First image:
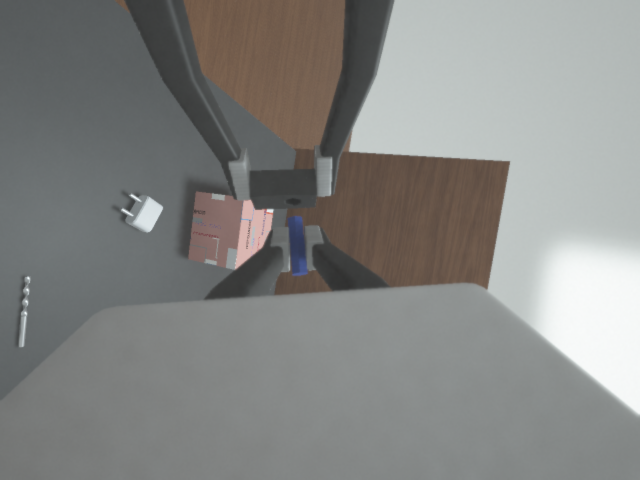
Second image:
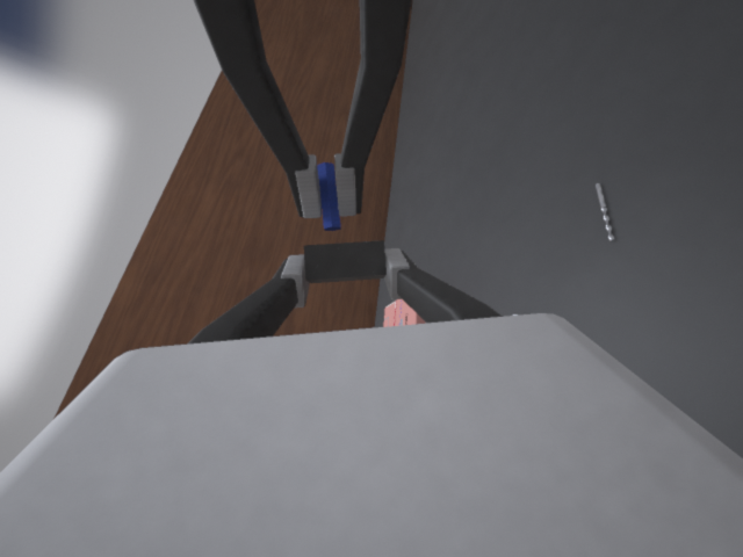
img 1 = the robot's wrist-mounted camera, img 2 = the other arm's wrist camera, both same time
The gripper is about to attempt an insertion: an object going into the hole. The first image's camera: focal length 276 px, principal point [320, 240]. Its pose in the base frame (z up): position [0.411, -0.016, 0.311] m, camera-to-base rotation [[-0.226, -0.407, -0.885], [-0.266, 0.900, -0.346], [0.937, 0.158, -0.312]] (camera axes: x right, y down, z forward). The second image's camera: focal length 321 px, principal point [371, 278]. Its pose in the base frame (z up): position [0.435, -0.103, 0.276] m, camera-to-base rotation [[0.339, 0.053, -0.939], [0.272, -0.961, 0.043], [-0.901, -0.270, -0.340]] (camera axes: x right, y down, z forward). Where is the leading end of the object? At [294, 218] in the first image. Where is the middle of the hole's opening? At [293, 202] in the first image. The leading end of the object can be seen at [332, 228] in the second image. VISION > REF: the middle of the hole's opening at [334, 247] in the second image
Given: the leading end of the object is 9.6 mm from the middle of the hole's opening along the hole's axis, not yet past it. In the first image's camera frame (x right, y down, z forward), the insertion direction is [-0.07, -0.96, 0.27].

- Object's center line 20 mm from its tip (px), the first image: [298, 252]
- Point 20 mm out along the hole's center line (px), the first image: [294, 235]
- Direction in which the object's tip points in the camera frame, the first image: [-0.11, -0.95, 0.28]
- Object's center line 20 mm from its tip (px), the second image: [328, 189]
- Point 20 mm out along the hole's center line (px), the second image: [332, 207]
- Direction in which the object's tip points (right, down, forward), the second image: [0.11, 0.99, -0.08]
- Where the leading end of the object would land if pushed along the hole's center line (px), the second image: [333, 248]
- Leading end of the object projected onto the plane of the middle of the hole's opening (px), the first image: [294, 203]
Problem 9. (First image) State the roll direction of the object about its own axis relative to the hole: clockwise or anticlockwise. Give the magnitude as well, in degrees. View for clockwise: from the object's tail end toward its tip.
Unclear from this view: probably between 19° clockwise and 10° anticlockwise. A closer look or another angle would help.
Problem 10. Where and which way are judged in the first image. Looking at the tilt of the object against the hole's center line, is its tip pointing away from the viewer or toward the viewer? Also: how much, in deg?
0°
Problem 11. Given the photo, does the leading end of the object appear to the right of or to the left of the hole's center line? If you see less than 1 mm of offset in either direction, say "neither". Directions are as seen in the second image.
neither
